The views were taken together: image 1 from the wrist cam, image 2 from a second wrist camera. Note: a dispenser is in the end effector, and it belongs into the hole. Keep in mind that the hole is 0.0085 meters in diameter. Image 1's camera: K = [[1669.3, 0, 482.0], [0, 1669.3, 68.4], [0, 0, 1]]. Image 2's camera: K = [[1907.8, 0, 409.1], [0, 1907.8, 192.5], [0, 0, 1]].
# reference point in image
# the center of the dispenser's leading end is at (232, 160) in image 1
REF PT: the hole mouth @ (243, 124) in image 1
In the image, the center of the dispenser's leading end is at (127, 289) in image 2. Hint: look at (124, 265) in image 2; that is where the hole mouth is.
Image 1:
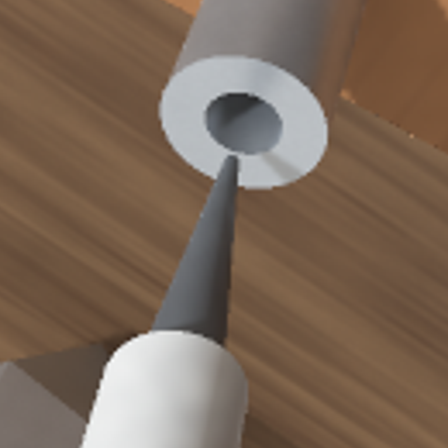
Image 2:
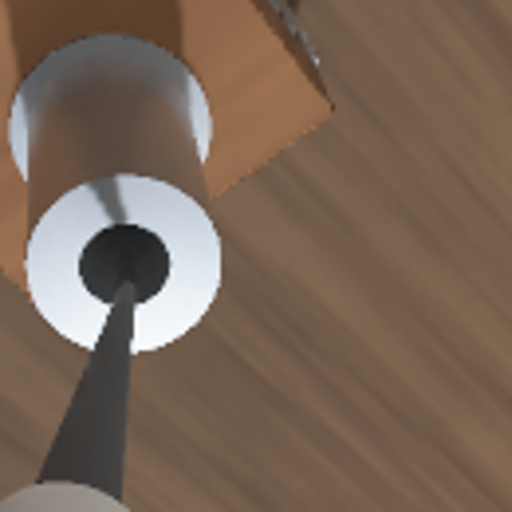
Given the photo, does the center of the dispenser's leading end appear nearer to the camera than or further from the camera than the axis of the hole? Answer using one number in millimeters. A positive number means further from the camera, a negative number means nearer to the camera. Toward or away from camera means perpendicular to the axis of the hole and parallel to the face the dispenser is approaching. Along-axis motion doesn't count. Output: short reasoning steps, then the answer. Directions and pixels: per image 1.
Image 1: tip at (232, 160), hole at (243, 124)
Image 2: tip at (127, 289), hole at (124, 265)
Let g be the gap along the axis, d the offset away from image 1's camera, and s the offset to the right in image 1
s ≈ 0.1 mm
In image 1 it looks 4.0 mm out along the axis: 0.67 g + 0.75 d = 4.0
In image 2 it looks 2.2 mm out along the axis: 0.41 g - 0.63 d - 0.66 s = 2.2
Solving: g = 5.8 mm, d = 0.2 mm
Answer: 0.2
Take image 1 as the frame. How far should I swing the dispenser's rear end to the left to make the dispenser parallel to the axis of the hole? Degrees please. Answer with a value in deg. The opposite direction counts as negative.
3
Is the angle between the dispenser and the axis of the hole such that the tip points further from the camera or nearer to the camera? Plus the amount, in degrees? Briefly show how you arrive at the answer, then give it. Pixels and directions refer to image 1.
Tip at (232, 160)
30 mm back along its center line: (188, 337)
If it were straight, that would be at (155, 378)
The difference has a component of 43.2 px nearer to the camera
At about 7.48 px/mm, that's 43.2 / 7.48 = 5.8 mm
Its rear end leans asin(5.8 / 30) = 11° that way, so its tip points further from the camera
Answer: 11° further
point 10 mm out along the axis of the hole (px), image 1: (222, 186)
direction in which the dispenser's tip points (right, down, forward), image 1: [-0.01, -0.47, 0.88]
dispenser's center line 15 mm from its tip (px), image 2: (105, 381)
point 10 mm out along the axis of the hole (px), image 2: (129, 311)
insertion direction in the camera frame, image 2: [-0.18, -0.37, 0.91]
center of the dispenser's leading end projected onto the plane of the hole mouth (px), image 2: (125, 263)
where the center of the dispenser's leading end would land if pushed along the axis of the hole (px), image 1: (244, 125)
